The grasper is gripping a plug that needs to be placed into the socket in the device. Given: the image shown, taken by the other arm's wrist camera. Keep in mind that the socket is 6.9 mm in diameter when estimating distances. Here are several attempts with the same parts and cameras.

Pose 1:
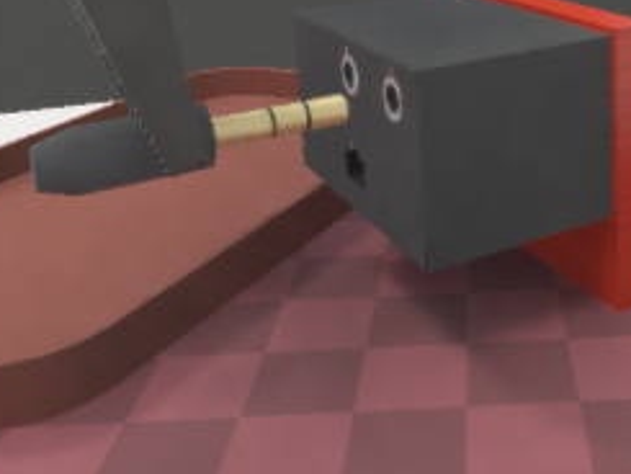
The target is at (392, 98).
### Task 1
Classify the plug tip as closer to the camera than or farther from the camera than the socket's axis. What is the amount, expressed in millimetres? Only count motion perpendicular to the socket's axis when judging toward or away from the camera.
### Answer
0.0 mm
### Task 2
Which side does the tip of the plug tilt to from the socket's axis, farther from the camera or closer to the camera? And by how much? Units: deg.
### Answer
0°
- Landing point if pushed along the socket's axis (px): (392, 98)

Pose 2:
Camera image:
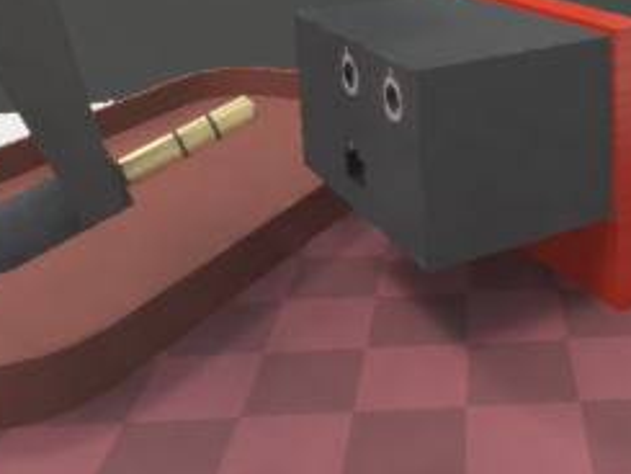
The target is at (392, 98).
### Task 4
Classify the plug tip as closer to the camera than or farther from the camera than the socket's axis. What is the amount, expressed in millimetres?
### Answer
Farther, 10.9 mm
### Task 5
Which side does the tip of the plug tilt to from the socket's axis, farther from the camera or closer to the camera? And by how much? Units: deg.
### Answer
Closer, 5°
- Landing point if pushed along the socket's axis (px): (371, 84)

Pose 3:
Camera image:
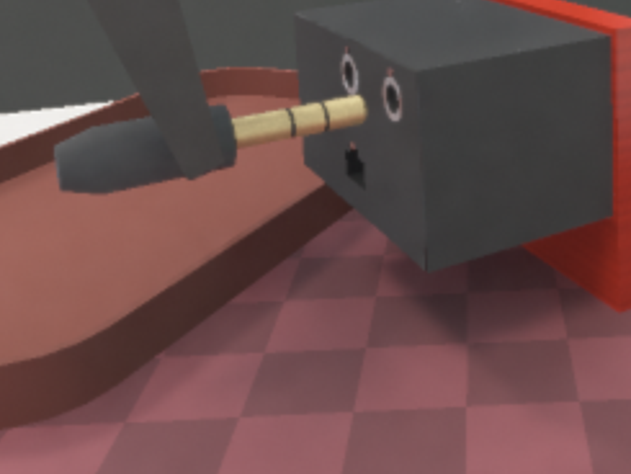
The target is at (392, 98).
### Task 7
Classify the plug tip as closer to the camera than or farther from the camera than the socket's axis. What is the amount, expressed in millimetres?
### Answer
Farther, 0.8 mm
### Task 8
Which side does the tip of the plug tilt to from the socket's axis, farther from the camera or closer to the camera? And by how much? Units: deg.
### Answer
0°
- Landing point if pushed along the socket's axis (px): (391, 103)

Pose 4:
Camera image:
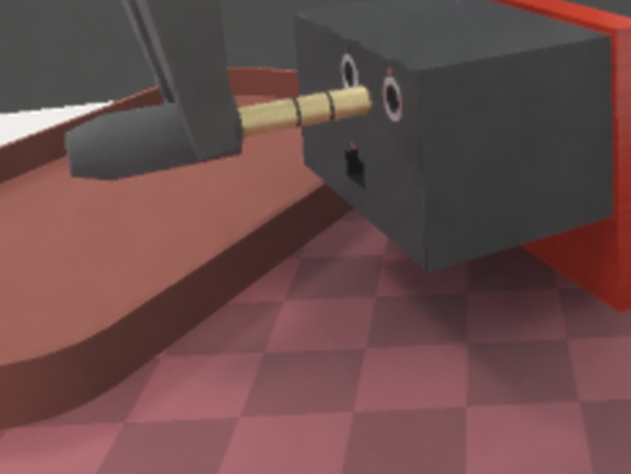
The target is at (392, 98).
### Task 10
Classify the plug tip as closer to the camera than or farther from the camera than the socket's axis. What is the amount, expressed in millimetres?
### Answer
Farther, 3.0 mm
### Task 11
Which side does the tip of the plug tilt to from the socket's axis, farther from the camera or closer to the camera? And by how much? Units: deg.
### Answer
Closer, 1°
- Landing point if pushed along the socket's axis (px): (386, 95)

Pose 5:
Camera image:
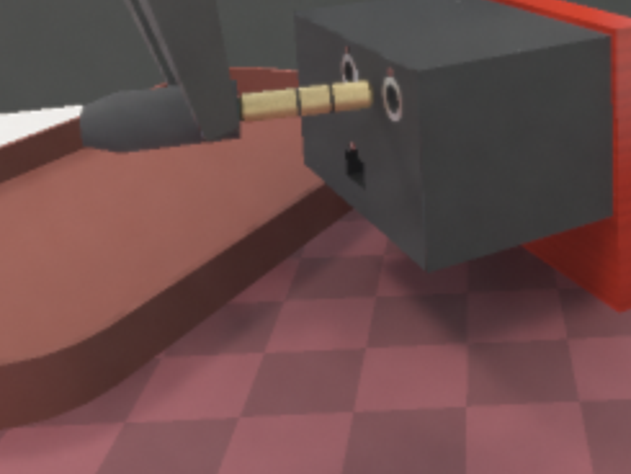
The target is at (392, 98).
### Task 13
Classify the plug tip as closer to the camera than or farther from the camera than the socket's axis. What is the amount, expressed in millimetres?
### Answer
Farther, 8.9 mm
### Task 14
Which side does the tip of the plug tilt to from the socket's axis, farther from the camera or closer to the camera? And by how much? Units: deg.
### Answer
Closer, 12°
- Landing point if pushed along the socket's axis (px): (376, 92)

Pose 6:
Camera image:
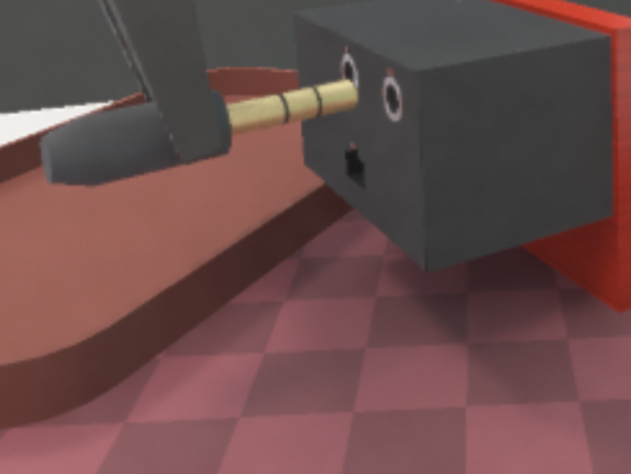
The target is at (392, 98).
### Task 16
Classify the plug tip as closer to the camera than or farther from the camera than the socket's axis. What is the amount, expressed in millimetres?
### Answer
Closer, 1.6 mm
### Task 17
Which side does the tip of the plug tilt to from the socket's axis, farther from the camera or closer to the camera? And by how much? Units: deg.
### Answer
Farther, 5°
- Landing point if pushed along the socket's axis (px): (392, 86)

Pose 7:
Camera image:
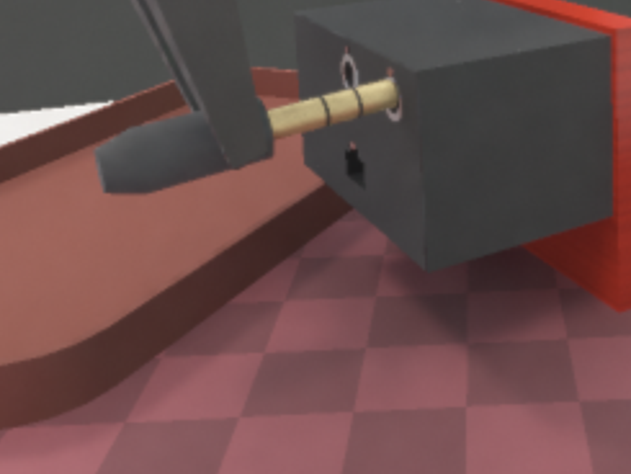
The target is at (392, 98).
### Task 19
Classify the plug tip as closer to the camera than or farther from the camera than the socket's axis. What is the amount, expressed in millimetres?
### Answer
Closer, 2.5 mm
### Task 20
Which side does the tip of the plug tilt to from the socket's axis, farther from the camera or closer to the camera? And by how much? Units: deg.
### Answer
Closer, 1°
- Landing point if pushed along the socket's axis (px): (395, 92)

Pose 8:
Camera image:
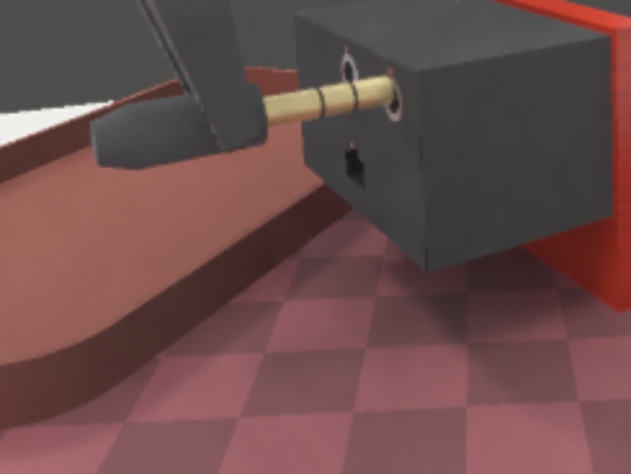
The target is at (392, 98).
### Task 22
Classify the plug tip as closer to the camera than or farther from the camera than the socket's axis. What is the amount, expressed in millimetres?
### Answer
Closer, 0.7 mm
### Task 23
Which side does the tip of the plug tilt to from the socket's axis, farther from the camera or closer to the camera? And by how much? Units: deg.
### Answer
Closer, 2°
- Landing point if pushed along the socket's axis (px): (391, 89)
